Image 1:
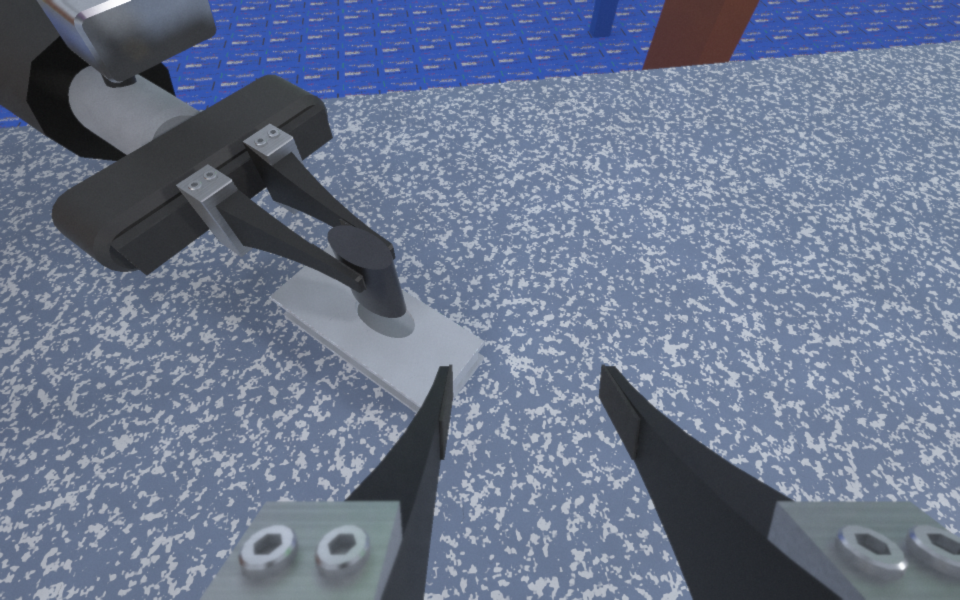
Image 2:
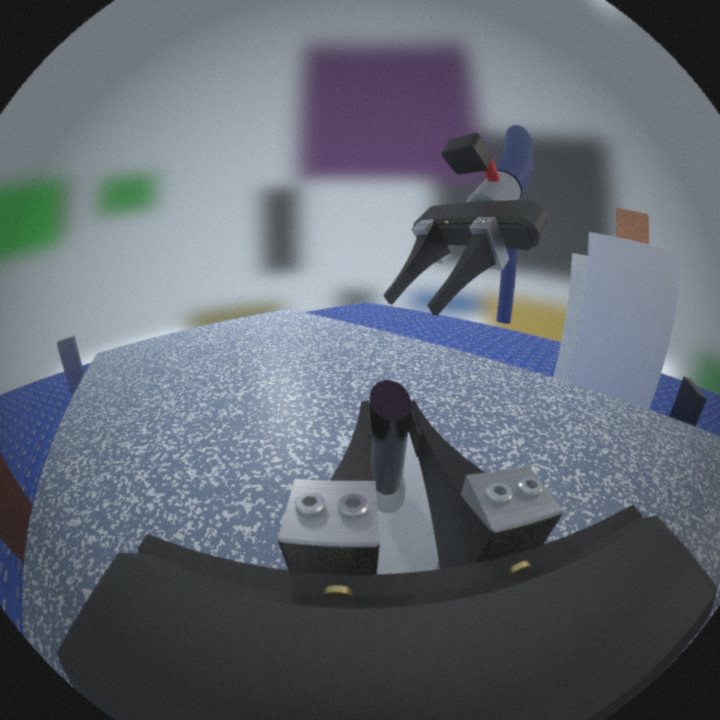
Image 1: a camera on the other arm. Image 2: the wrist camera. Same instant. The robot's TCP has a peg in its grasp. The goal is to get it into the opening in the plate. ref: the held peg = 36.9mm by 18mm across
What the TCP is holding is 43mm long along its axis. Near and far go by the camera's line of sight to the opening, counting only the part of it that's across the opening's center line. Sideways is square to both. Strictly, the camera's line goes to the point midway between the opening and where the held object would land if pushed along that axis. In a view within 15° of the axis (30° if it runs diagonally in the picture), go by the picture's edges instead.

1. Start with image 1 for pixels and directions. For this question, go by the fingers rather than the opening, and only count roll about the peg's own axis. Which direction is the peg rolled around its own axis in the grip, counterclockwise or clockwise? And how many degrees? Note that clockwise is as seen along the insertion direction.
1 degree clockwise
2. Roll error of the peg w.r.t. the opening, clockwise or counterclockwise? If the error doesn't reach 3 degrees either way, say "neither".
neither
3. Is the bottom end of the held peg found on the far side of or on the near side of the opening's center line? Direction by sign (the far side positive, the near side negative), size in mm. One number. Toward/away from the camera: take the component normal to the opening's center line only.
2.4
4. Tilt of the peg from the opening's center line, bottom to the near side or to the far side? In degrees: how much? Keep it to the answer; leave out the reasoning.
0 degrees
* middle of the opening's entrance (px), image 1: (384, 314)
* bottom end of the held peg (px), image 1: (378, 297)
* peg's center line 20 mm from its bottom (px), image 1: (370, 276)
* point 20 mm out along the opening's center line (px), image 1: (377, 295)
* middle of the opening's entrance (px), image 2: (386, 485)
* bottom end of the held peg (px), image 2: (385, 469)
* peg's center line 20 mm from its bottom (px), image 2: (387, 439)
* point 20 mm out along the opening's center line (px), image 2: (388, 459)
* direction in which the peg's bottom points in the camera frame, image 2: [0.00, 0.94, 0.35]
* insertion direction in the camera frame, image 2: [0.00, 0.94, 0.35]
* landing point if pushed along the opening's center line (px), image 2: (384, 487)
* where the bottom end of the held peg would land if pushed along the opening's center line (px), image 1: (383, 311)
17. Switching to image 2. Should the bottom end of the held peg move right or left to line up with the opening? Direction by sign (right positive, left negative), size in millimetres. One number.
1.1
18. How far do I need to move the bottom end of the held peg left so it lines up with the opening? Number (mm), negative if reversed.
-1.1
